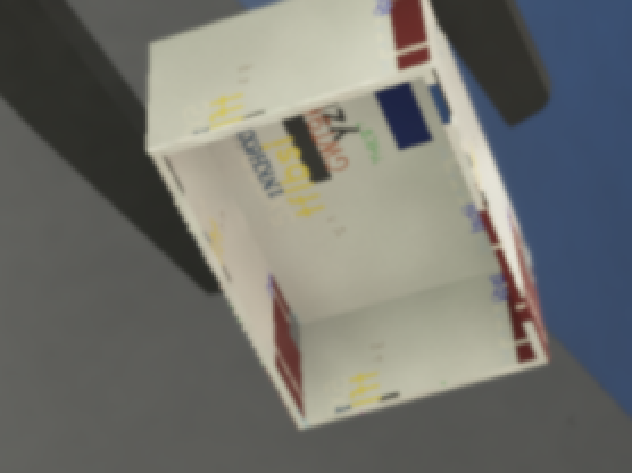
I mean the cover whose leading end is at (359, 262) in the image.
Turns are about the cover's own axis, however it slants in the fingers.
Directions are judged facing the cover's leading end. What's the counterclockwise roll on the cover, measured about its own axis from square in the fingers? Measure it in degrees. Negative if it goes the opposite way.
-17
